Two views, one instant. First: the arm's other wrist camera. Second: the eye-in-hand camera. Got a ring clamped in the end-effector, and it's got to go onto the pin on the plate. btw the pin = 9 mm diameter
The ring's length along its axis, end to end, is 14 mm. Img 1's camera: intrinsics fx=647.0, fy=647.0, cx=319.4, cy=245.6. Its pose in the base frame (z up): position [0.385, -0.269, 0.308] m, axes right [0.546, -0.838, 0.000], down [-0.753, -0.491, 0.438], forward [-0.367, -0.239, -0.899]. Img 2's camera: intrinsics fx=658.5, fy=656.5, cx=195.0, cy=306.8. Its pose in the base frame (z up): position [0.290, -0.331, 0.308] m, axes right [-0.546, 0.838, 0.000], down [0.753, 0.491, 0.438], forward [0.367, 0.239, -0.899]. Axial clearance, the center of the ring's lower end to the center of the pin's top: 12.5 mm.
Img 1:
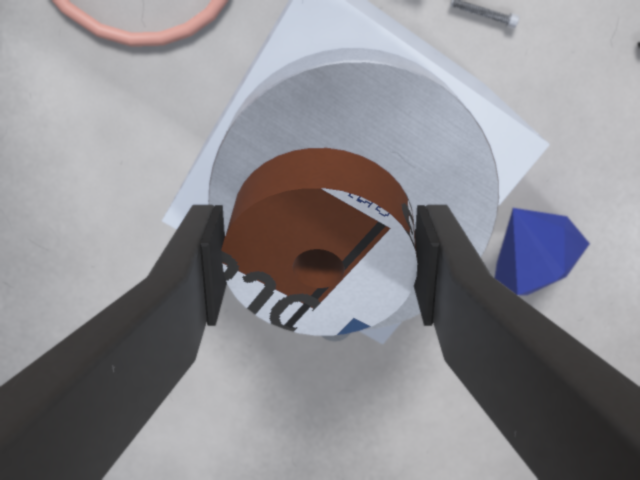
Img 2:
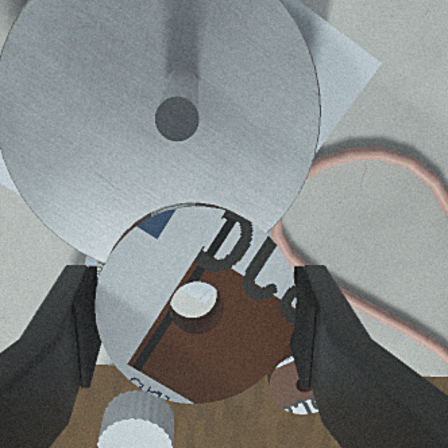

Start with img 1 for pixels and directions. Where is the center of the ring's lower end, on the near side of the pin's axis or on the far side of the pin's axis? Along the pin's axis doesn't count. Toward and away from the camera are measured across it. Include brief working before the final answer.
Leading end at (322, 224), pin at (334, 326)
Gap along the axis ≈ 12.5 mm
Pushed straight on, it lands at (322, 202)
Its miss has a component of 123.9 px to the near side
Scale that way ≈ 3.69 px/mm
Offset = 123.9 / 3.69 = 33.6 mm
Answer: near side
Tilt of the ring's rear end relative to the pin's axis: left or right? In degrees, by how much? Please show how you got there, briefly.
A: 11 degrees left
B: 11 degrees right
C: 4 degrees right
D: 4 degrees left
Leading end at (322, 224)
10 mm back along its center line: (319, 255)
If it were straight, that would be at (323, 245)
The difference has a component of 3.6 px left
At about 5.05 px/mm, that's 3.6 / 5.05 = 0.7 mm
Its rear end leans asin(0.7 / 10) = 4° that way, so its leading end points right
Answer: D
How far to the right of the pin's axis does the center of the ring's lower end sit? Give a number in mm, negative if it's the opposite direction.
-2.1
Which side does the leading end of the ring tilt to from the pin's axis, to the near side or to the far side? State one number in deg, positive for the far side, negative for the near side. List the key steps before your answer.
If it were straight, the ring would be seen about 24° from end-on
It's seen about 38° from end-on
Its rear end leans 38 - 24 = 14° to the far side, so its leading end points to the near side
Answer: -14
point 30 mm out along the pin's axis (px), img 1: (337, 405)
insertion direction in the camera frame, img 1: [0.00, -0.44, 0.90]
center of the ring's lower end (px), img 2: (192, 294)
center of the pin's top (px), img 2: (177, 119)
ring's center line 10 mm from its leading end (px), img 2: (195, 303)
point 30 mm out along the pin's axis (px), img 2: (172, 152)
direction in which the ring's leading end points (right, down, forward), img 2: [-0.06, -0.21, 0.98]
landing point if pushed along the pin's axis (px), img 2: (192, 270)
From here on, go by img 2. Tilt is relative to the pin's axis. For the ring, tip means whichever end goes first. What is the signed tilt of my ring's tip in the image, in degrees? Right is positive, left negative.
-3°
